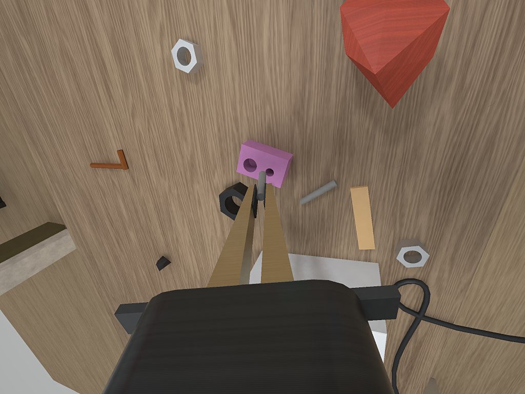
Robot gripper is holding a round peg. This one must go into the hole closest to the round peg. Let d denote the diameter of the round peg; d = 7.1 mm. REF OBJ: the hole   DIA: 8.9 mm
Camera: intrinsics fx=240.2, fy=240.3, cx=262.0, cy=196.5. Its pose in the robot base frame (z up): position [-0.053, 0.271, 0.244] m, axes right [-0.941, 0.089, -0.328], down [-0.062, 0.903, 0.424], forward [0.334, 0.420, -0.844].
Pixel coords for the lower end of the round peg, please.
[262, 174]
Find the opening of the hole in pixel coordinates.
[269, 172]
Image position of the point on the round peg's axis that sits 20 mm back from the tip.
[261, 183]
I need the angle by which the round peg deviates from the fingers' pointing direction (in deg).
0
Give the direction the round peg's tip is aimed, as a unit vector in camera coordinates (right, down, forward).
[0.03, -0.50, 0.87]
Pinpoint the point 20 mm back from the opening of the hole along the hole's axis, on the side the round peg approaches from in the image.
[263, 179]
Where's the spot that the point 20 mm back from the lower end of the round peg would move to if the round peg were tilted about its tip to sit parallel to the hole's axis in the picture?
[255, 181]
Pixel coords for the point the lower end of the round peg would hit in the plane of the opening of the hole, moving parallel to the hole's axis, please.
[267, 168]
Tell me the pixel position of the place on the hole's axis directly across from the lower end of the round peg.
[264, 178]
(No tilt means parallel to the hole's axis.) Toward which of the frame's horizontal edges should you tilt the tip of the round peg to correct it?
Toward the bottom edge
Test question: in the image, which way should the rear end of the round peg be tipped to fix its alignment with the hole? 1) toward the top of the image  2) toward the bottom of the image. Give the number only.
1
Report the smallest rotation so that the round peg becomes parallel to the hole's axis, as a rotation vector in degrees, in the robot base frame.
[5, 17, 0]
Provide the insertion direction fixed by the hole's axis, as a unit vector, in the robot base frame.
[0.00, 0.00, -1.00]
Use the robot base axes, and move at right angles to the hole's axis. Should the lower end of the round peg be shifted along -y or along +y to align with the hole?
+y
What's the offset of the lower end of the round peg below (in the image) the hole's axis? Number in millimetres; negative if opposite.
-3.9
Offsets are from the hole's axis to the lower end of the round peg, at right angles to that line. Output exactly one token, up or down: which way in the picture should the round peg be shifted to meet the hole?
down
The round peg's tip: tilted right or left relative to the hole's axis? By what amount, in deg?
17° left
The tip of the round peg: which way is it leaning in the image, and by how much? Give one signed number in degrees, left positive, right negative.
17°
